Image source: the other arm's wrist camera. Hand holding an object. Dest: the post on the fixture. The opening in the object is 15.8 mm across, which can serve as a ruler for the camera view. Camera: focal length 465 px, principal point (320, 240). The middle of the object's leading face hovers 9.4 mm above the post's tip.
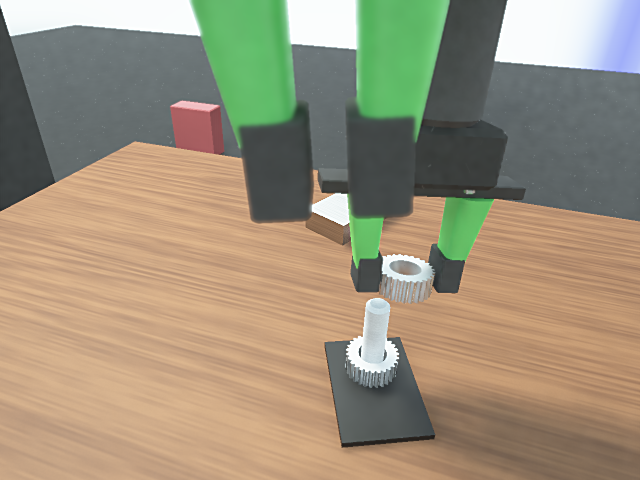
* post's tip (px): (378, 303)
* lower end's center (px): (401, 288)
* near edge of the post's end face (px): (377, 308)
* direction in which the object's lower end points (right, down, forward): [-0.07, 0.91, 0.42]
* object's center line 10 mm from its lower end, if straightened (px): (404, 272)
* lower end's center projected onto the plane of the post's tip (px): (399, 302)

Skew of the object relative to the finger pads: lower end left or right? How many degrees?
0°

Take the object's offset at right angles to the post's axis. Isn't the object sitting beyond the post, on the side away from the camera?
Yes

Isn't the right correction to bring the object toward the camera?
Yes

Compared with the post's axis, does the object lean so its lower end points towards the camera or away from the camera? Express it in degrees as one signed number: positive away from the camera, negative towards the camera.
-8
